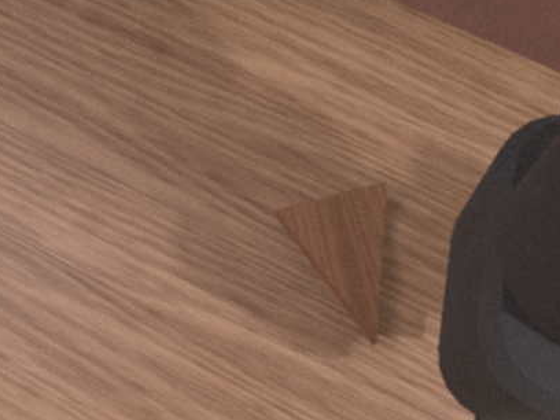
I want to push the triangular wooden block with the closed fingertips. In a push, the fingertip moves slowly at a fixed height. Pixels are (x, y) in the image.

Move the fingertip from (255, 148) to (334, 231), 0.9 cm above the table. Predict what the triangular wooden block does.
It slides along with almost no turn.
